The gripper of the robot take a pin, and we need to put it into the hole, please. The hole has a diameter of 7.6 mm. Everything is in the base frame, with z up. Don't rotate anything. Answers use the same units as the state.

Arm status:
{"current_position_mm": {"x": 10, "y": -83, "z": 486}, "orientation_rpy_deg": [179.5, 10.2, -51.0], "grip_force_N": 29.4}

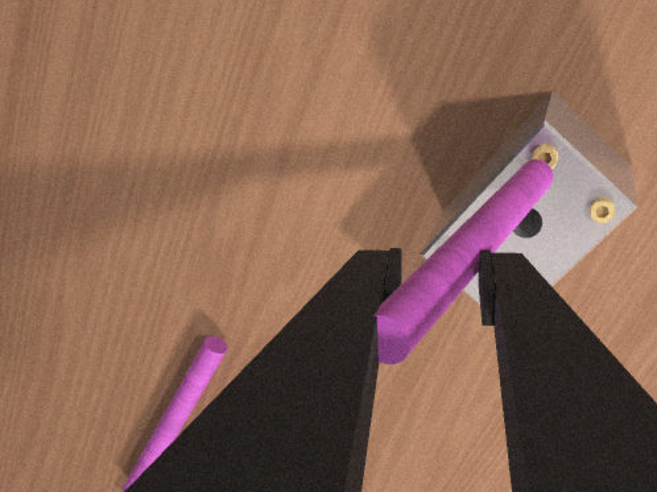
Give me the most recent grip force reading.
29.4 N
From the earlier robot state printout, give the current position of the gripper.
{"x": 10, "y": -83, "z": 486}
